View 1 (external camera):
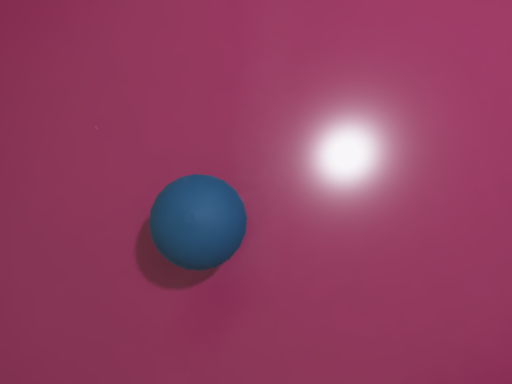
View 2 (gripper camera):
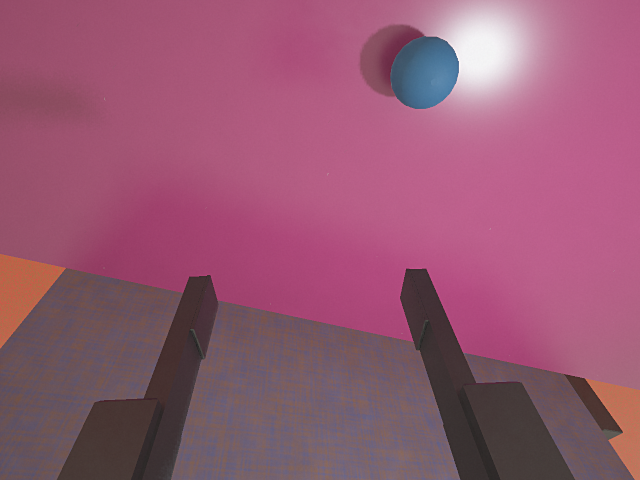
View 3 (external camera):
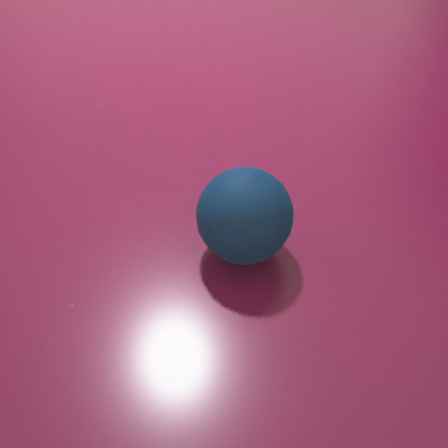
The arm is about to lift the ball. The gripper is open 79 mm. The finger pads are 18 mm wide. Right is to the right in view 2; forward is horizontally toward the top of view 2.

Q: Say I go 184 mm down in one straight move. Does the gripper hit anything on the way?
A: No
